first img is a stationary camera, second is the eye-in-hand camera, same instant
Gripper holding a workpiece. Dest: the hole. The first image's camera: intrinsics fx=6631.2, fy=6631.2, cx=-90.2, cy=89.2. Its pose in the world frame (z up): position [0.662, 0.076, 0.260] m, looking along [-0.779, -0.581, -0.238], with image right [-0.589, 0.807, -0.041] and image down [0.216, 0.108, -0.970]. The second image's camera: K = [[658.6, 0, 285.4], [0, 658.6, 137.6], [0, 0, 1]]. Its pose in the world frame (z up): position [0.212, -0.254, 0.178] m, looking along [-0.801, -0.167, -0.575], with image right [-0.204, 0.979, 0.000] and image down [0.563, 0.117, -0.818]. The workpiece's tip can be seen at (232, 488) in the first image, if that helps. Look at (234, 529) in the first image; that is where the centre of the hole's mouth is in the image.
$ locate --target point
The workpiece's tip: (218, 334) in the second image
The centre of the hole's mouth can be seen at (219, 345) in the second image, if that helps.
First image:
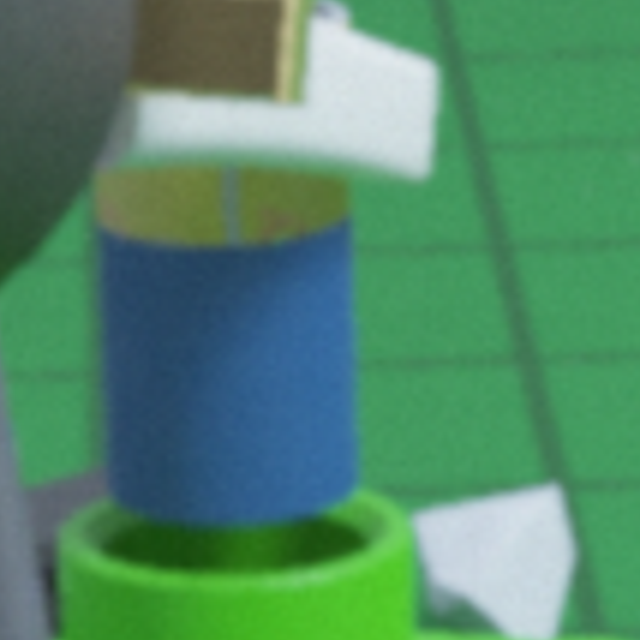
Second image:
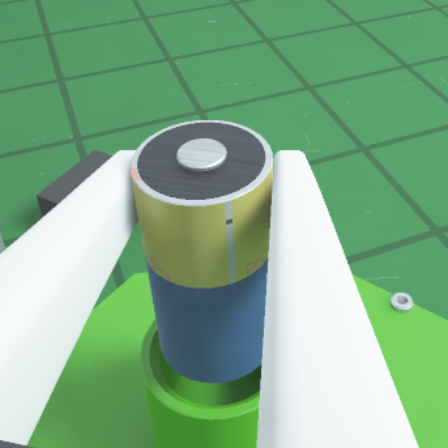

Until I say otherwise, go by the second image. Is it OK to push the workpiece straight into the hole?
Yes. It's lined up and straight, so slide it straight in.
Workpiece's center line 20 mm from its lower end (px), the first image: (226, 301)
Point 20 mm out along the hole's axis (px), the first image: (229, 342)
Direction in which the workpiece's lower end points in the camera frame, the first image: [0.04, 0.97, 0.24]
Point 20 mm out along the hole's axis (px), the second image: (214, 286)
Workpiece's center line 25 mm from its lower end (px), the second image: (210, 255)
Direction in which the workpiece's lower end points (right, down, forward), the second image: [0.00, 0.82, 0.58]
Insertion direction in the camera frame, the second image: [0.00, 0.82, 0.58]
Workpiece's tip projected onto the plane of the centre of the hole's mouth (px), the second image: (219, 346)
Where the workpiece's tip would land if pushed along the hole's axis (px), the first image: (233, 529)
